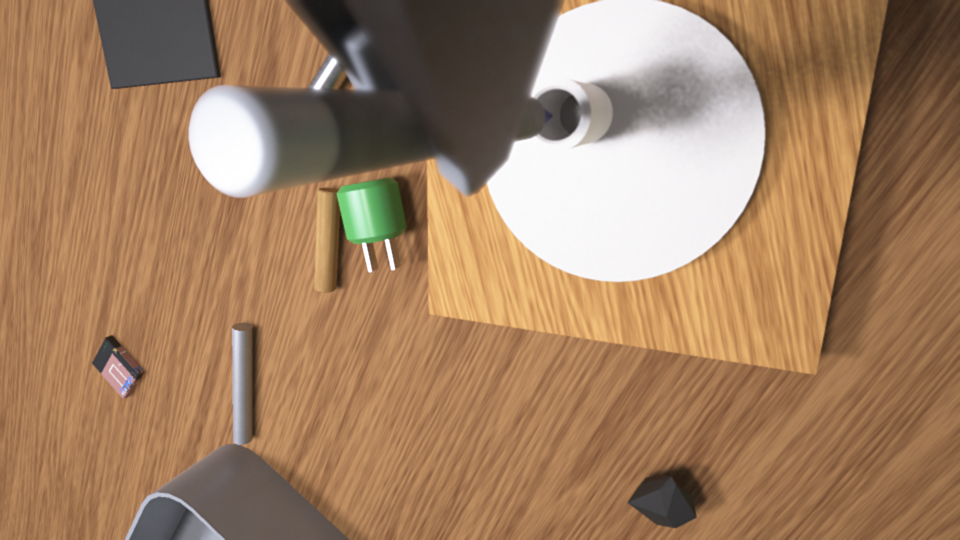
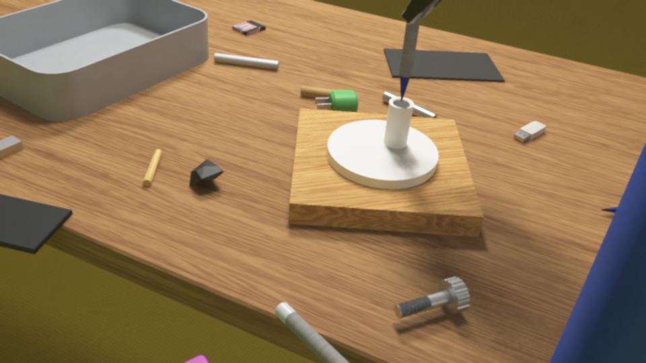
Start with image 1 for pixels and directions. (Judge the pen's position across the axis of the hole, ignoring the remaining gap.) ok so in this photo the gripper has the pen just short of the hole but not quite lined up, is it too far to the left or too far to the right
too far to the left
